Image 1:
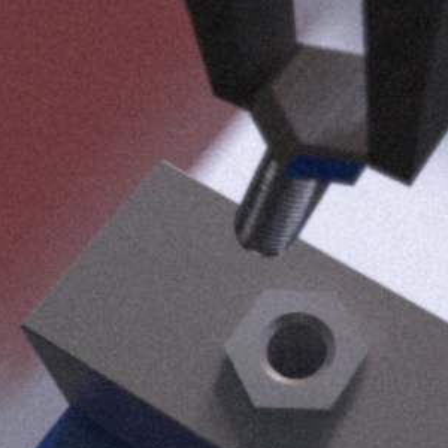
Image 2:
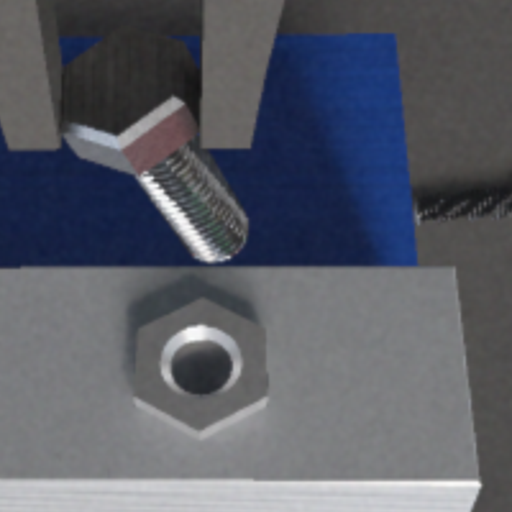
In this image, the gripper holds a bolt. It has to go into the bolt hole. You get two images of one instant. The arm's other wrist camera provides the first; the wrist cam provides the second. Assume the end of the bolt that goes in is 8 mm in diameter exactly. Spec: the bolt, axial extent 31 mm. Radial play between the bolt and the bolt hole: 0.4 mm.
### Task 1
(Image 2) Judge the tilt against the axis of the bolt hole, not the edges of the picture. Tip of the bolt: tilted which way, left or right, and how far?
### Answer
16.1° to the right
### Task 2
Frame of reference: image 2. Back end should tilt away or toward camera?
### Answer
away
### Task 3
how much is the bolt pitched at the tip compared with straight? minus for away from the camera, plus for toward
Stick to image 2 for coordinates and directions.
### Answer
-4.6°
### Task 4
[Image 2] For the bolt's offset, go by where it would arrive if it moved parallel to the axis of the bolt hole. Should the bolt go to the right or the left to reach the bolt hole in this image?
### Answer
The left
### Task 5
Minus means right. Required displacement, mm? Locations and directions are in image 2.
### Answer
3 mm
